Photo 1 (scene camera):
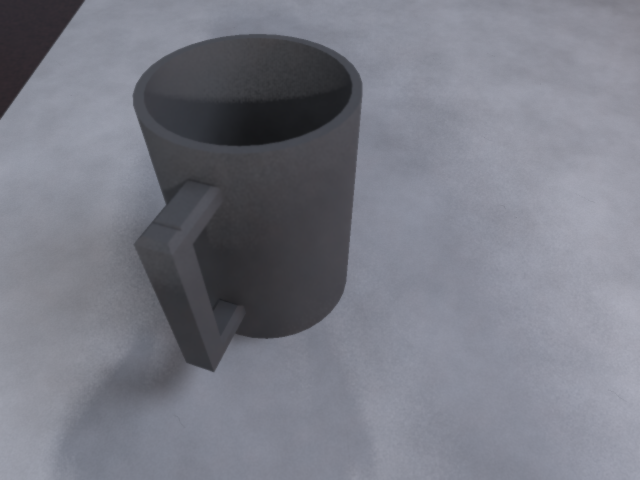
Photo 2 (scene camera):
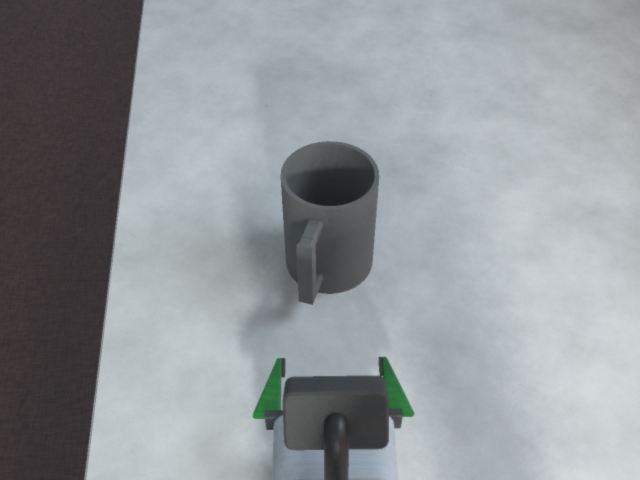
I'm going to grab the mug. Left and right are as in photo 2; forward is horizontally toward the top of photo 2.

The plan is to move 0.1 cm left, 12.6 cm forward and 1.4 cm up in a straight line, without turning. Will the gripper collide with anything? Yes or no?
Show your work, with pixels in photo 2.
Path of the gripper's tip: [331, 358] to [328, 217]
Height above the table: 4.3 cm to 5.7 cm
After 11.1 cm, the body of the gripper hits the mug at [312, 284].
Answer: Yes
